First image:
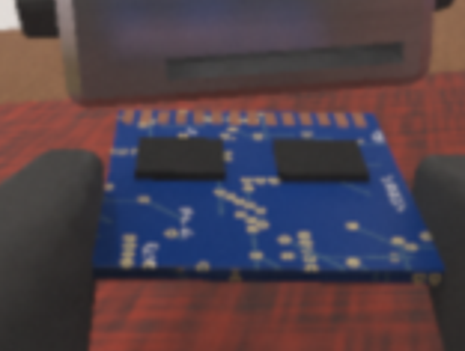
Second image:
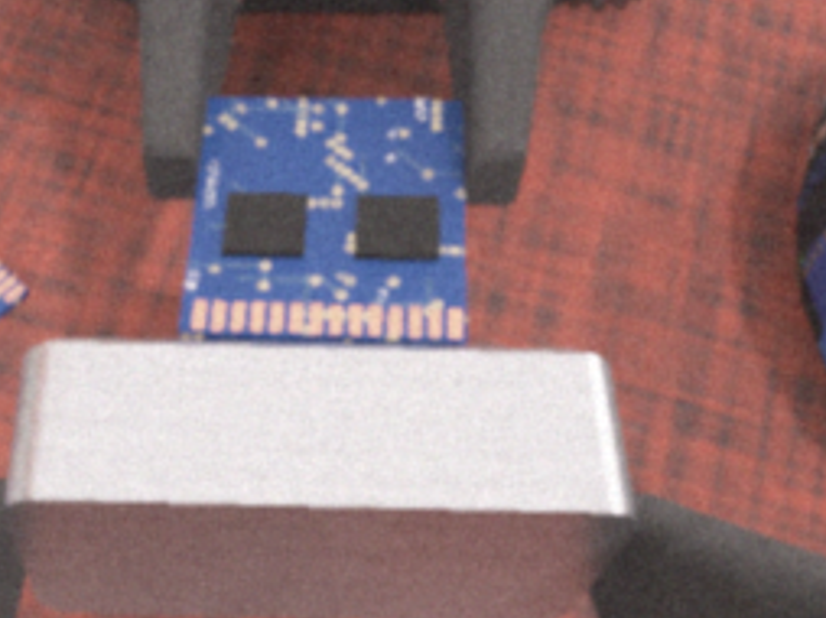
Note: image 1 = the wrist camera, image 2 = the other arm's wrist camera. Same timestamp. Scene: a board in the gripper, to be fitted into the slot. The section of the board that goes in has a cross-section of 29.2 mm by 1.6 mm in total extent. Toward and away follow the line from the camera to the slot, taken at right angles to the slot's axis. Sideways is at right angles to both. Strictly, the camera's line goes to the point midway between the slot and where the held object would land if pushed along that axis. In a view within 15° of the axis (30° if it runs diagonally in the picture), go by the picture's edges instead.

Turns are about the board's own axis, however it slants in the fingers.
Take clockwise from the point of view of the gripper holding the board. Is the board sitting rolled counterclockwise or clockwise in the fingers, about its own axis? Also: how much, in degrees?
0 deg
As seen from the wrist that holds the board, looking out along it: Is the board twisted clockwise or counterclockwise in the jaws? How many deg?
0 deg
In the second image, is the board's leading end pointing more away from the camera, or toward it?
toward
